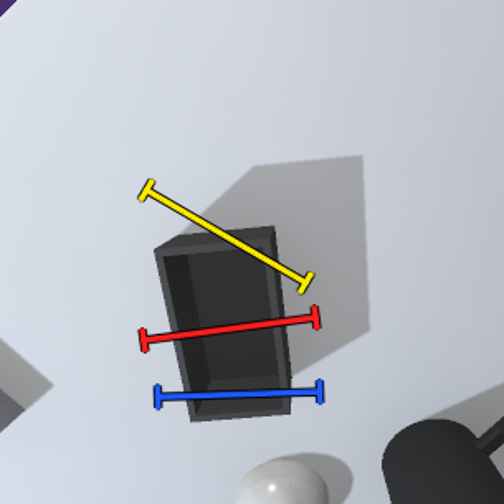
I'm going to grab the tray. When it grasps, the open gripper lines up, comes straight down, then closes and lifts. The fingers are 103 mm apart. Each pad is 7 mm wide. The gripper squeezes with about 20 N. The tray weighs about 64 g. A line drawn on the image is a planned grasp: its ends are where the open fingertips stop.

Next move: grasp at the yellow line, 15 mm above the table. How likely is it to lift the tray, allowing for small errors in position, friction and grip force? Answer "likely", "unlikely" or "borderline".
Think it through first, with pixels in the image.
Open fingertips: (146, 190) and (305, 282)
Way in: clear.
The fingers overlap it by 31 mm from their tips.
They meet a corner or a slope.
That's too steep for friction to hold.
Answer: unlikely
